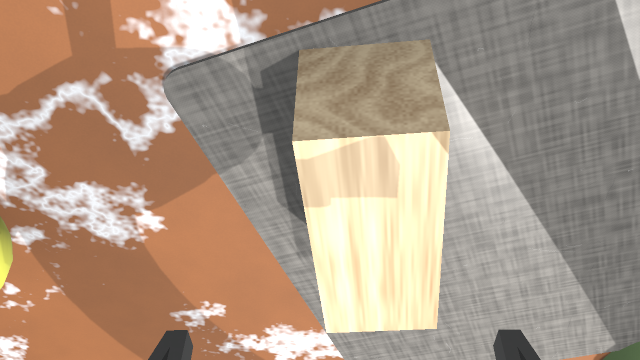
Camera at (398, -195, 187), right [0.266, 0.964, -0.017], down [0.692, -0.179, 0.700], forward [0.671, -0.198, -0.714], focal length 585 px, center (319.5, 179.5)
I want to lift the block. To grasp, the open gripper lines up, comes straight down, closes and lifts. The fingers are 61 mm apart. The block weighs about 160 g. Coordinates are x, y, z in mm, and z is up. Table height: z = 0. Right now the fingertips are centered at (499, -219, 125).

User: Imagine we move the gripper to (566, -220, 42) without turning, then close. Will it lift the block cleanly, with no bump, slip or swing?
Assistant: Yes.
